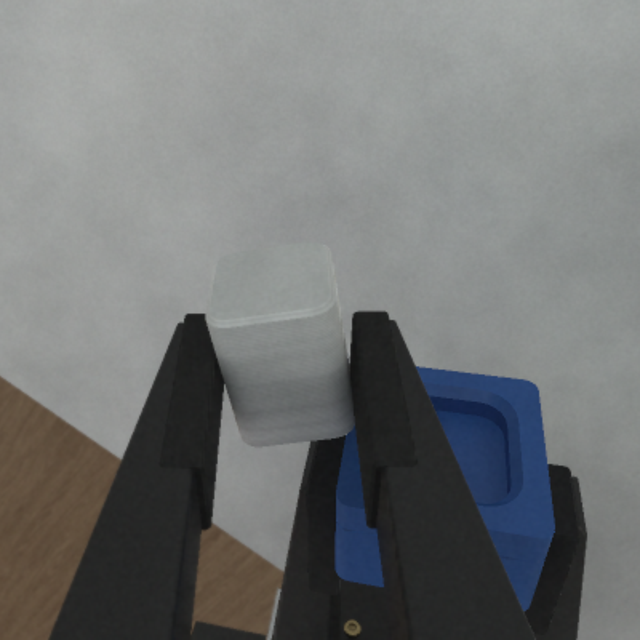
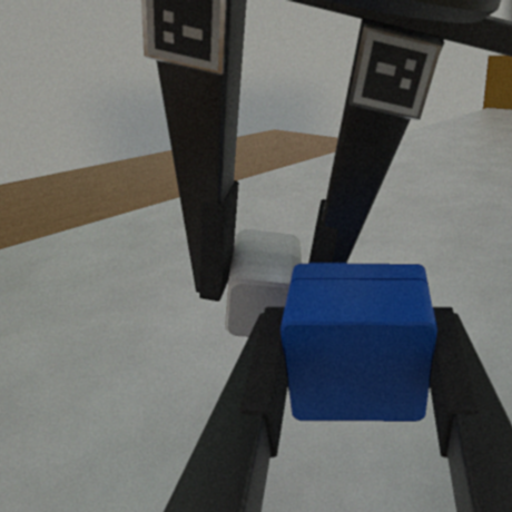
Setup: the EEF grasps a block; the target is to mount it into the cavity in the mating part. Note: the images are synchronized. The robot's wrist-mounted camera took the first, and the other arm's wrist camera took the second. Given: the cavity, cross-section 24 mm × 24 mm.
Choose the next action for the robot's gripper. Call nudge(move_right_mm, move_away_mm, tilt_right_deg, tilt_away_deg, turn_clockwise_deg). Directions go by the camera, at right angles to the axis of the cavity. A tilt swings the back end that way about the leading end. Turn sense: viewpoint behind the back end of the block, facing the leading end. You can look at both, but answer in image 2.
nudge(27.8, -6.0, 8, -2, 12)
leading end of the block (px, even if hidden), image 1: (297, 402)
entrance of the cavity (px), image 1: (444, 437)
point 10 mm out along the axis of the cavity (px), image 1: (449, 400)
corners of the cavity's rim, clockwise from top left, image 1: (385, 383), (507, 399), (514, 502), (373, 480)
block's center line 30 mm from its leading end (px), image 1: (270, 279)
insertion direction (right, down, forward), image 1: [0.04, 0.81, 0.58]
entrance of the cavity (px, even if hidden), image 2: (359, 314)
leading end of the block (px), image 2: (263, 312)
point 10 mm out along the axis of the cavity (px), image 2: (359, 293)
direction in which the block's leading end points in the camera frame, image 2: [0.13, 0.57, -0.81]
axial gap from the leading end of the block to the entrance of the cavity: 2.3 mm
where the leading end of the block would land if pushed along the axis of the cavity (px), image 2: (262, 318)
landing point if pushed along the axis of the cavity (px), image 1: (297, 410)
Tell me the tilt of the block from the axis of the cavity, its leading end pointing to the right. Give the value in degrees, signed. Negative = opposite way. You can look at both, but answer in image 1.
8
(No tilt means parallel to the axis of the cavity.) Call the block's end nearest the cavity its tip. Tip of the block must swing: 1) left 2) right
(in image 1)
1
